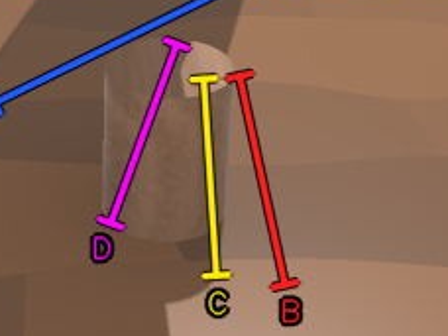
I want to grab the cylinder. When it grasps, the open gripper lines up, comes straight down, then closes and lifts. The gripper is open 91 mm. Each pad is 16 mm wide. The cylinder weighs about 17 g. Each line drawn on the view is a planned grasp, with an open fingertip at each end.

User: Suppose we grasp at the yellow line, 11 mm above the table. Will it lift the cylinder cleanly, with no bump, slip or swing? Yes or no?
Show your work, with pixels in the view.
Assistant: Open fingertips: (216, 275) and (203, 79)
Way in: clear.
The fingers overlap it by 28 mm from their tips.
Width at the pads: 29 mm
Once gripped, the pads press on it about 10° from head-on.
Weight: about 17 g
Center of mass: (166, 138), 10 mm horizontally from the middle of where it's gripped
The pads can hold that.
Answer: Yes
